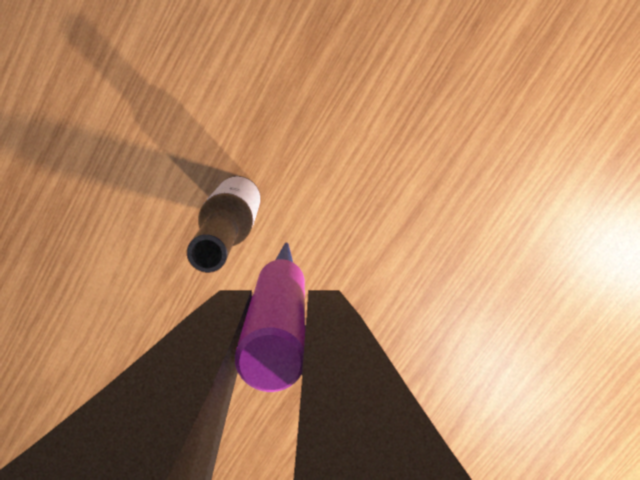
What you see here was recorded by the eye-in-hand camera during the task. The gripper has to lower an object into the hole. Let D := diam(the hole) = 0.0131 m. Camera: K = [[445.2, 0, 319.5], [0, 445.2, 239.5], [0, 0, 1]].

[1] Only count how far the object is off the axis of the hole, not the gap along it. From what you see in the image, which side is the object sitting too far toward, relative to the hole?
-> The right
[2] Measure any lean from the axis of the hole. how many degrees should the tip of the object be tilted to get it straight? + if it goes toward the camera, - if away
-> +2°
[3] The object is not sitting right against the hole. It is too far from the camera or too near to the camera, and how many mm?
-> Too near to the camera, by 21.5 mm.
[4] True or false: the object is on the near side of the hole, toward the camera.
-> True
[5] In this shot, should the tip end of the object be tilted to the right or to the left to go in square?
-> It should be tilted to the left.
